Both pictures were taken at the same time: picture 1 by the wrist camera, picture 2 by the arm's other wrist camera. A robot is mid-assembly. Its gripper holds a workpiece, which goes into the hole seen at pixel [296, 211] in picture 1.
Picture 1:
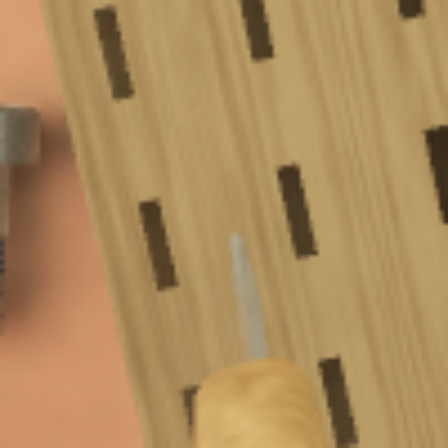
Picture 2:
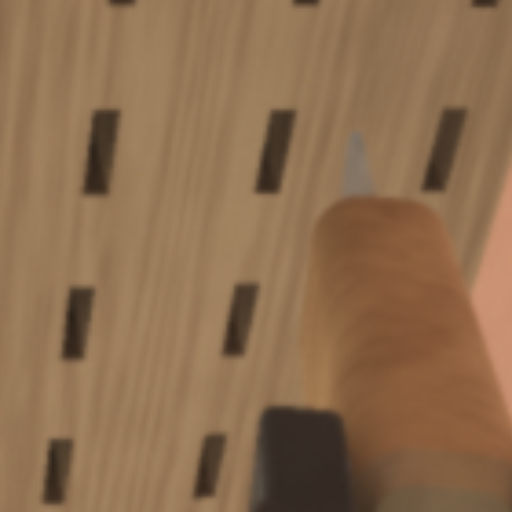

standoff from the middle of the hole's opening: 6 mm
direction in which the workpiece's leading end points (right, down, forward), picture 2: [0.05, -0.34, 0.94]
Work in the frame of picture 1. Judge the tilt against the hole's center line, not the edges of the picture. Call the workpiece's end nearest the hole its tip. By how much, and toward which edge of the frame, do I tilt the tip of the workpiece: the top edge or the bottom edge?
23.1° toward the bottom edge
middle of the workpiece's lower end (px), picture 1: (242, 247)
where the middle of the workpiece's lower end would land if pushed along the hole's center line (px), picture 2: (335, 130)
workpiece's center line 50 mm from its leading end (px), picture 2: (370, 275)
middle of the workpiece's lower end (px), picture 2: (347, 161)
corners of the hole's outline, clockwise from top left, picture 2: (270, 109), (297, 109), (279, 193), (253, 194)
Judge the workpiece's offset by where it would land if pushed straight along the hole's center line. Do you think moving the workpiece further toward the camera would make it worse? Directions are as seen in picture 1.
No
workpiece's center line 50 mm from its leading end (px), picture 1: (261, 409)
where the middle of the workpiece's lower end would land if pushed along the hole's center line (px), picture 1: (255, 244)
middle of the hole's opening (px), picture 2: (275, 152)
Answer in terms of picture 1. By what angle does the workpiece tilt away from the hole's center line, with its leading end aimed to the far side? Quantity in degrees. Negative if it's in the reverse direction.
16.4
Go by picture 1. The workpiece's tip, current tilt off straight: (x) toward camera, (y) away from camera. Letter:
y
